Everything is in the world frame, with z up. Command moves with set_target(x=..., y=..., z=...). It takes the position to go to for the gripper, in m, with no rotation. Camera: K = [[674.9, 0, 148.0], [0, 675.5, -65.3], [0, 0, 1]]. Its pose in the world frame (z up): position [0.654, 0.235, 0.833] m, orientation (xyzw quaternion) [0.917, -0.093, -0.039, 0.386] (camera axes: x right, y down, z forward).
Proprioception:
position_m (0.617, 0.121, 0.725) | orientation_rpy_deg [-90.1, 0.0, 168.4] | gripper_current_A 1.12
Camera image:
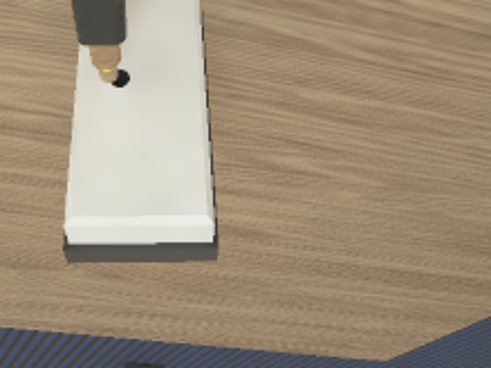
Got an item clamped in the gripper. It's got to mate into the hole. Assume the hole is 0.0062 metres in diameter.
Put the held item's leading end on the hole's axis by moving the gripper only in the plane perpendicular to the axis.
set_target(x=0.620, y=0.120, z=0.725)

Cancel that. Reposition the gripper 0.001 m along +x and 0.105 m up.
set_target(x=0.618, y=0.121, z=0.830)
